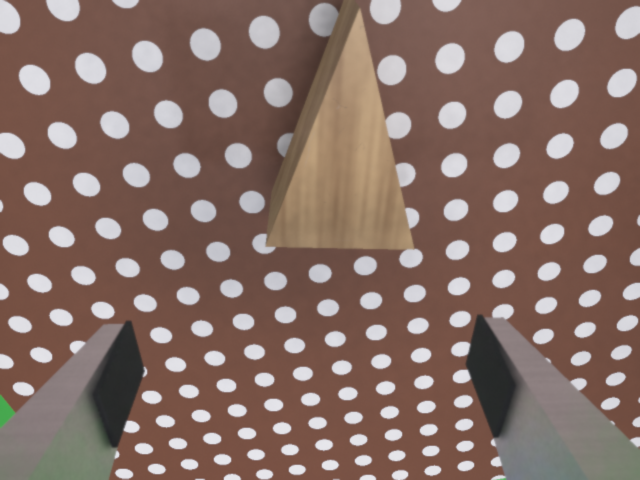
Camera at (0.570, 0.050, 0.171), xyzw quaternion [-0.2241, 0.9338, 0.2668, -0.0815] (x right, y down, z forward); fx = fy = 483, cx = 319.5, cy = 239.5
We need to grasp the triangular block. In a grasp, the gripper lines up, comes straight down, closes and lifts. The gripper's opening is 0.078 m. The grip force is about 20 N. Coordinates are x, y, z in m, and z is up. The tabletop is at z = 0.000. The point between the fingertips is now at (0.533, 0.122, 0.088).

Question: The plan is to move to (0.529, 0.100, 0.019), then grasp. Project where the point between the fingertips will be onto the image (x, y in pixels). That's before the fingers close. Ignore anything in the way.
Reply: (344, 157)

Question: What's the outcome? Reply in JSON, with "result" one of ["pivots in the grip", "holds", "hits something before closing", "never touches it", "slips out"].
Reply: {"result": "holds"}

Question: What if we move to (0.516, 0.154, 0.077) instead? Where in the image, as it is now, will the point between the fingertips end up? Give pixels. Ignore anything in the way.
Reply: (307, 405)

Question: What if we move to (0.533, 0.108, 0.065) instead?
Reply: (328, 246)

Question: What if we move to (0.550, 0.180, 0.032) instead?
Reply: (194, 326)

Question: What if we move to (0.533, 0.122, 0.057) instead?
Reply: (305, 266)

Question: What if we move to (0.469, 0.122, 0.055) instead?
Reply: (480, 334)
